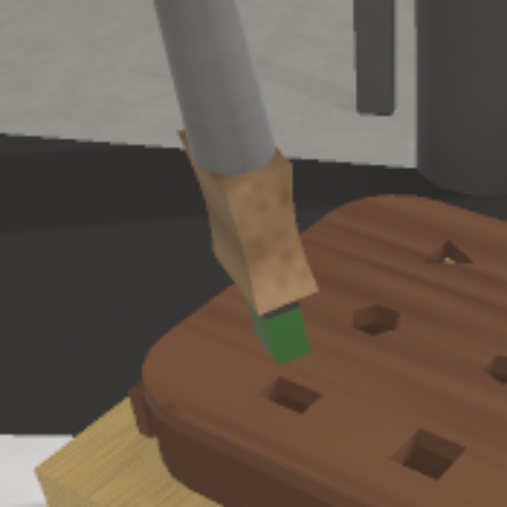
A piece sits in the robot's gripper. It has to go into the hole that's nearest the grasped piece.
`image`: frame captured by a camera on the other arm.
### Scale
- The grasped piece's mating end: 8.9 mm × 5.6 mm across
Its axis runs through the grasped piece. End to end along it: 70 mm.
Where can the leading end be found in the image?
(283, 345)
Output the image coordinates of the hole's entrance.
(290, 394)
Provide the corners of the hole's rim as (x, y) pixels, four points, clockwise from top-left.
(257, 395), (279, 376), (322, 394), (301, 414)
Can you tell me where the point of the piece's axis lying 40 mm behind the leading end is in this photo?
(217, 88)
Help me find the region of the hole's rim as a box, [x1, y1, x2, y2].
[257, 376, 322, 414]
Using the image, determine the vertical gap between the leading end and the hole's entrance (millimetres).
11 mm
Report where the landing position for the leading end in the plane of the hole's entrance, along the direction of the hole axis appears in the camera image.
(289, 400)
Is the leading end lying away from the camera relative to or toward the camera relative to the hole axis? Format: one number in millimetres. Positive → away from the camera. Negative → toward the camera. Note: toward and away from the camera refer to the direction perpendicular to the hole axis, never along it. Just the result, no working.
-1
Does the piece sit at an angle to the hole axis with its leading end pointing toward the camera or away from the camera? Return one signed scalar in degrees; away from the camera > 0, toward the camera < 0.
+1
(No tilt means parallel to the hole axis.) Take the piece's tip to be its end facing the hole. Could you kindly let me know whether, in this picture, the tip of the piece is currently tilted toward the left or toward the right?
The tip is tilted toward the right.
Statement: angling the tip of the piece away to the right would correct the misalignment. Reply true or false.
false
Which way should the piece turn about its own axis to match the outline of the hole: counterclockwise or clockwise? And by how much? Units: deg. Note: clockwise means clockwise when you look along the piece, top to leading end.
counterclockwise, 30°
